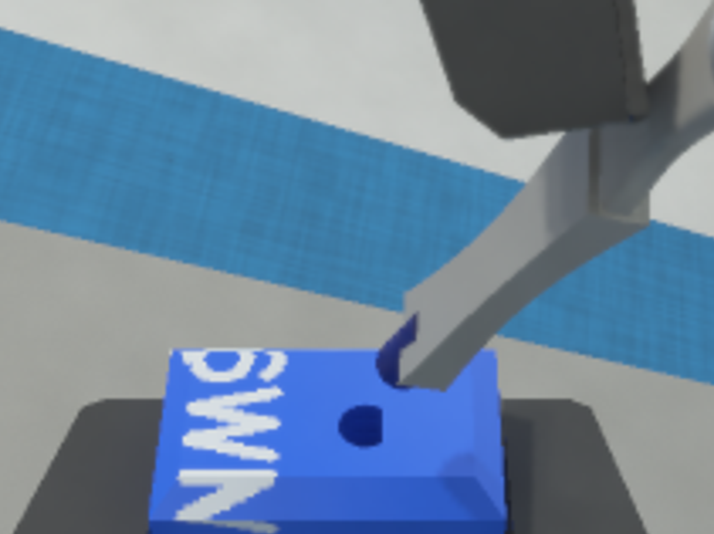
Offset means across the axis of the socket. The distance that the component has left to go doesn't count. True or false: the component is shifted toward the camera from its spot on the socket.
True
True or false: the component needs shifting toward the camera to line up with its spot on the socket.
False
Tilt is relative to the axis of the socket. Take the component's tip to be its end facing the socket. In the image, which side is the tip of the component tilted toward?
Left
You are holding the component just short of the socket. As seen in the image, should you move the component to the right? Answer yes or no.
No
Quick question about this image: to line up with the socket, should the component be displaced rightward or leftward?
It should be displaced leftward.
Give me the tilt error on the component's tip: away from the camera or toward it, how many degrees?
Away from the camera, 25°
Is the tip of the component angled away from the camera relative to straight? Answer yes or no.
yes
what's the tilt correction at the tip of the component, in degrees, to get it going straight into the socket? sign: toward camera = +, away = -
+25°
